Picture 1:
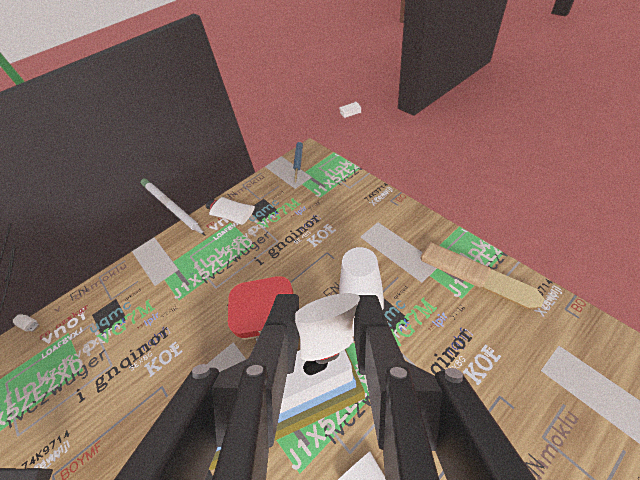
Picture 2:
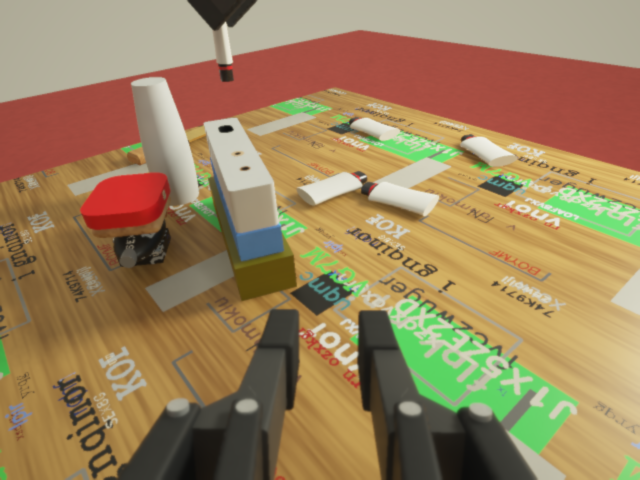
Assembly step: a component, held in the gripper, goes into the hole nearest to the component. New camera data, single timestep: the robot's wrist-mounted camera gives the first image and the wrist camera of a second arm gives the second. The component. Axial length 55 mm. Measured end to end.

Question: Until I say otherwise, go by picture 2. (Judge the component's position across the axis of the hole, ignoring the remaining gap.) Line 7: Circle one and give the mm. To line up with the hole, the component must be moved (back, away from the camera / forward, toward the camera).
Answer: Forward, toward the camera, 8 mm
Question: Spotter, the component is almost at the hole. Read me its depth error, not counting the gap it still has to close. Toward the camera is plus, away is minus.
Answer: -8 mm
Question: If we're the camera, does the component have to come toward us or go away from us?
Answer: toward us
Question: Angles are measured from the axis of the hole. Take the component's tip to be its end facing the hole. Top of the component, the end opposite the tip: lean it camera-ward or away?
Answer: Camera-ward
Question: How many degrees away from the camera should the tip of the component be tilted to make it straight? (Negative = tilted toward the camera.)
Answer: 6°
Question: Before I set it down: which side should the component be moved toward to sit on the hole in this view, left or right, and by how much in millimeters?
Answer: Left, 6 millimeters
